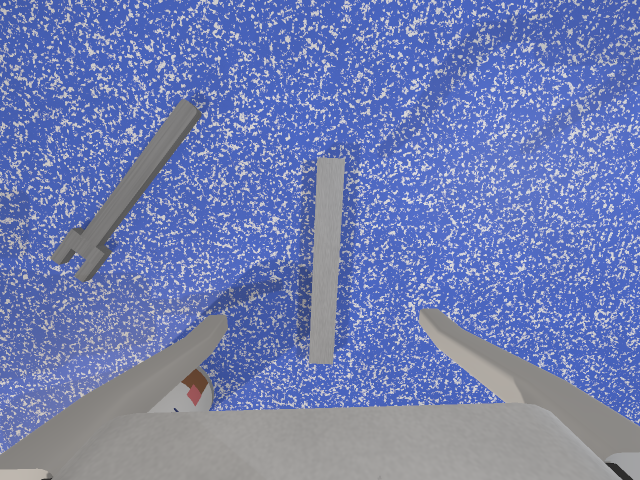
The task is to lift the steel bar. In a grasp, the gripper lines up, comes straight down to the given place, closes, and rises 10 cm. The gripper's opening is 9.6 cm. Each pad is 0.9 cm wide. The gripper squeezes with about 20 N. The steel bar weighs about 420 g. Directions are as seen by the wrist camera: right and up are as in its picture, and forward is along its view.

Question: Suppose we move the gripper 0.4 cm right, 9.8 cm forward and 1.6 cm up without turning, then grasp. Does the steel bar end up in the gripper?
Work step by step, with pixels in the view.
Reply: Open fingertips: (271, 269) and (382, 266)
Their height above the table: 0.4 cm
Way in: clear.
The fingers overlap it by 1.0 cm from their tips.
Width at the pads: 2.1 cm
Once gripped, the pads press on it head-on.
Weight: about 420 g
Center of mass: (325, 265), 0.3 cm horizontally from the middle of where it's gripped
The pads can hold that.
Answer: Yes
